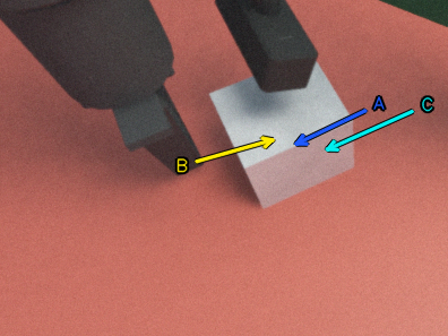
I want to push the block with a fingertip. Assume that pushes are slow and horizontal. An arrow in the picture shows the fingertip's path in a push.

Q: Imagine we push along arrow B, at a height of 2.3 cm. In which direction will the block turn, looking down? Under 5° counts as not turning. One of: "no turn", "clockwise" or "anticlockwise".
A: no turn
